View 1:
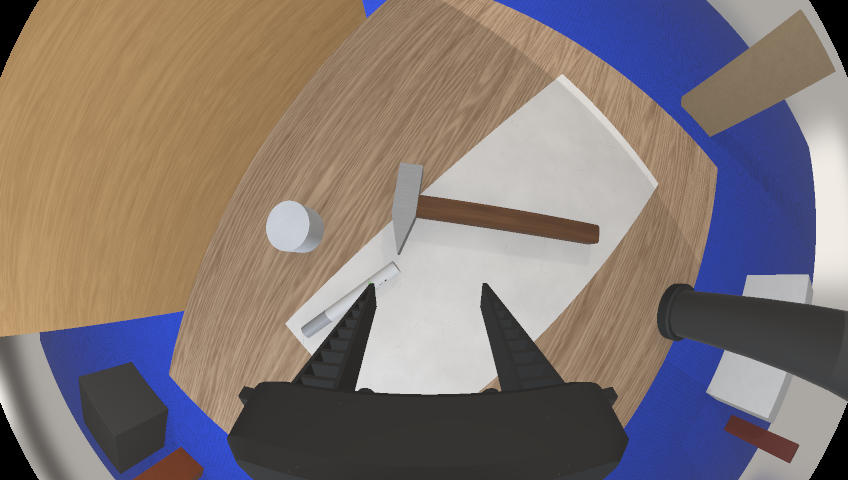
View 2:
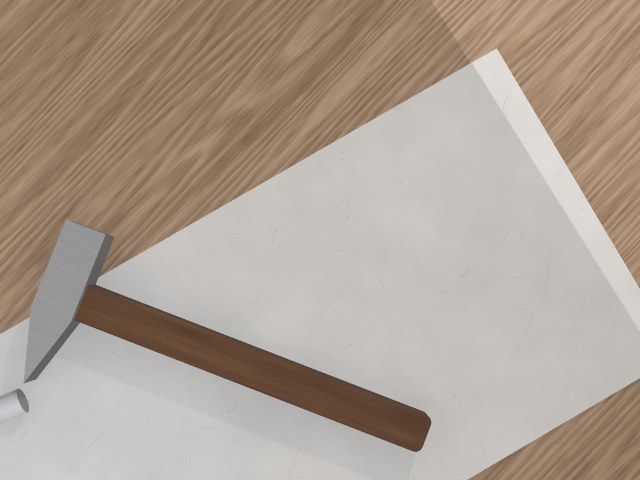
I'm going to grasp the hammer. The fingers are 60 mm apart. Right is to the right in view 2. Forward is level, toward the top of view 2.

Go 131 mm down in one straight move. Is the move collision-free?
Yes
